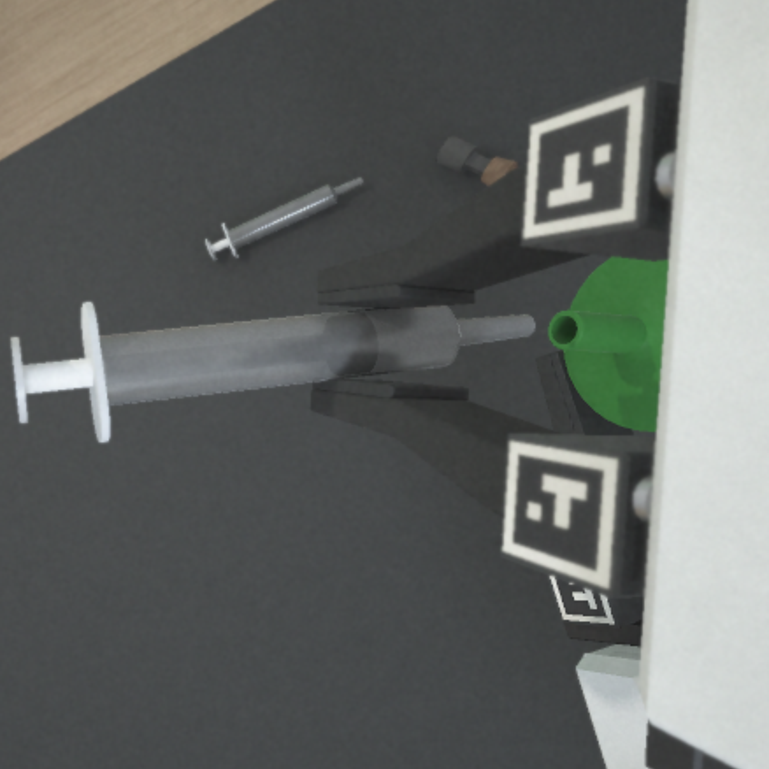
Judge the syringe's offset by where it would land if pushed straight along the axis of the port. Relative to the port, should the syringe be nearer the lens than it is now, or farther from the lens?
Farther
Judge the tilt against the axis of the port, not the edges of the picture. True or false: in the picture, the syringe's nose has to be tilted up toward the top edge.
False
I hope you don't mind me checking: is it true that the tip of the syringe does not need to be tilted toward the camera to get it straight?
Yes
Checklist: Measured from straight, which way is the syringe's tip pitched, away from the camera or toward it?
The tip is pitched 6° toward the camera.
